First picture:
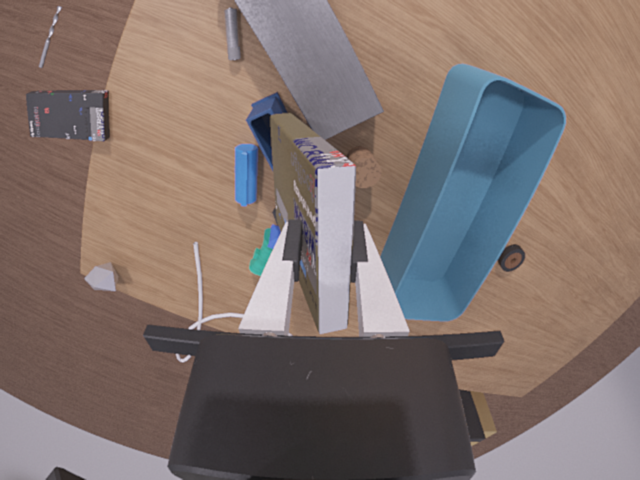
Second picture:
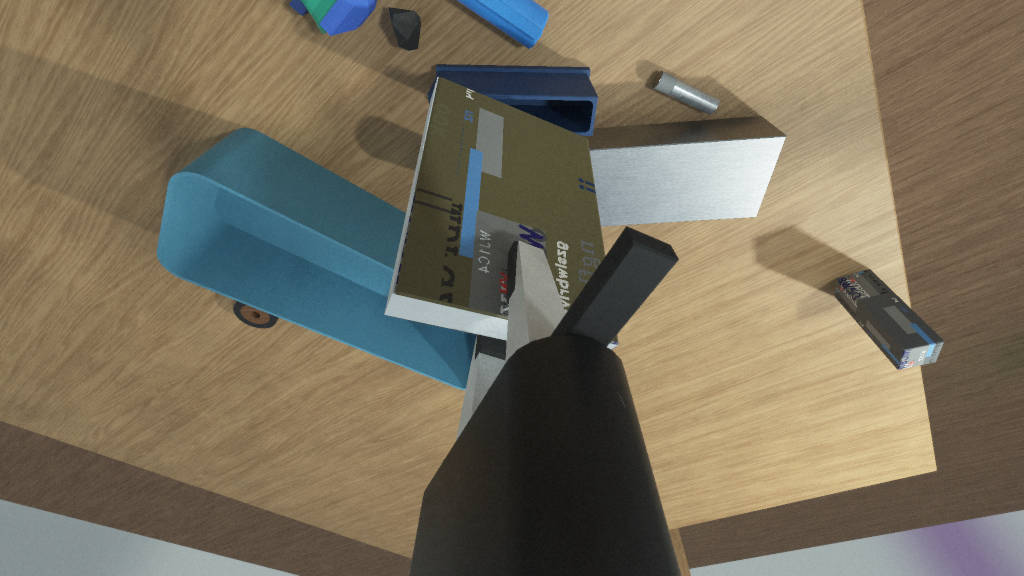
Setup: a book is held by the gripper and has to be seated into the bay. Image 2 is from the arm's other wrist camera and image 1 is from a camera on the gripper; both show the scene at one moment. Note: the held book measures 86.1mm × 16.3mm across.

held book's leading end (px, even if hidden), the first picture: [283, 169]
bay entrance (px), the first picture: [284, 165]
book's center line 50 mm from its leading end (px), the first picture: [297, 194]
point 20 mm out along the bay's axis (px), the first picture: [282, 176]
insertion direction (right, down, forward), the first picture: [-0.06, -0.58, 0.81]
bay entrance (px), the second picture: [512, 115]
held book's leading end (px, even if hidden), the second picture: [512, 121]
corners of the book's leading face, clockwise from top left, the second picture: [438, 76], [588, 139], [574, 159], [430, 102]
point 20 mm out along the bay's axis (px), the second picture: [512, 129]
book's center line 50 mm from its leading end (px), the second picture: [511, 186]
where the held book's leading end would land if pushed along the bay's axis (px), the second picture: [512, 115]
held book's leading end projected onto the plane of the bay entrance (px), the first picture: [284, 165]
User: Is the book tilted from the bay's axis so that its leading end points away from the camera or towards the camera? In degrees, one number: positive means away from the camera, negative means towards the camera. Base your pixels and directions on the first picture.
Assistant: 8
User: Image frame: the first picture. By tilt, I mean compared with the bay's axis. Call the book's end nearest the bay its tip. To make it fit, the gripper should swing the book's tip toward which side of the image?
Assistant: Right
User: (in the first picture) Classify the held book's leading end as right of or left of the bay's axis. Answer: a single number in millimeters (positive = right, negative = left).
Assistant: 0
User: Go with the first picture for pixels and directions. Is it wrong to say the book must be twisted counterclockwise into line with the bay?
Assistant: No
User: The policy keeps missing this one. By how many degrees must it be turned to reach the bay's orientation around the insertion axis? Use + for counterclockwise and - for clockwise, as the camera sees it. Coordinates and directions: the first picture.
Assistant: 23°
